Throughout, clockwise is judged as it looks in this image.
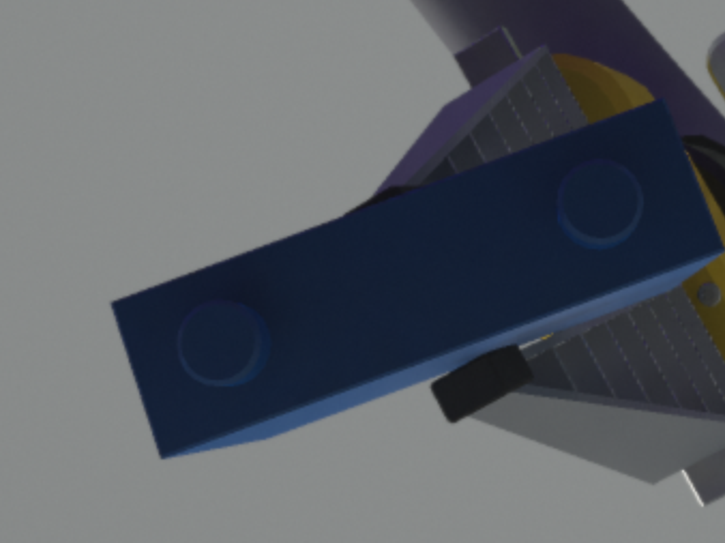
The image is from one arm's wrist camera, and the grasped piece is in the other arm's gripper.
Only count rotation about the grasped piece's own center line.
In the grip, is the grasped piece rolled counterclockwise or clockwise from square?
clockwise
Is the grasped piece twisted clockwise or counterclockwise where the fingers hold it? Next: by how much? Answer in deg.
8° clockwise
